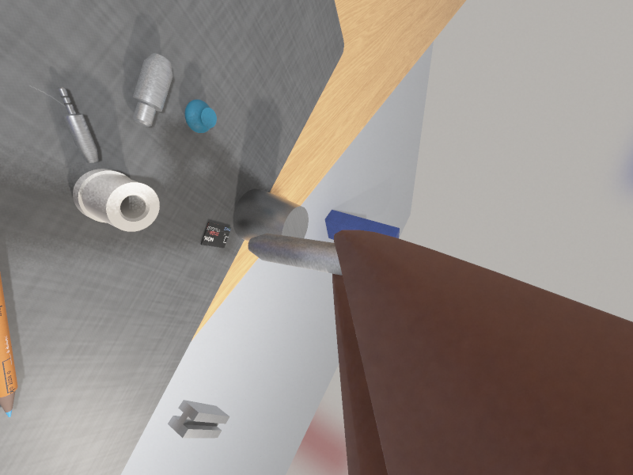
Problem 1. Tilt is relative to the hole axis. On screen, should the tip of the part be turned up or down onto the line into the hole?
up
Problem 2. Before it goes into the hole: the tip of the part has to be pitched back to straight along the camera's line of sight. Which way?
Away from the lens
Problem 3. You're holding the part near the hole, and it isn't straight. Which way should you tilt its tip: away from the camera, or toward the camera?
away
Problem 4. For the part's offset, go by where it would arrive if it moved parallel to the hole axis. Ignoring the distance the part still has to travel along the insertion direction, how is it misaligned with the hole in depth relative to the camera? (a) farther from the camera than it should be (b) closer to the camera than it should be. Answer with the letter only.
a
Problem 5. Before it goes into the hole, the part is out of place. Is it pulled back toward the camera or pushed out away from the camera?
Pushed out
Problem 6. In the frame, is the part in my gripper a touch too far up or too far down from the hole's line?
up
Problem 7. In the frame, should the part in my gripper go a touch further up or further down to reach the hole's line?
down
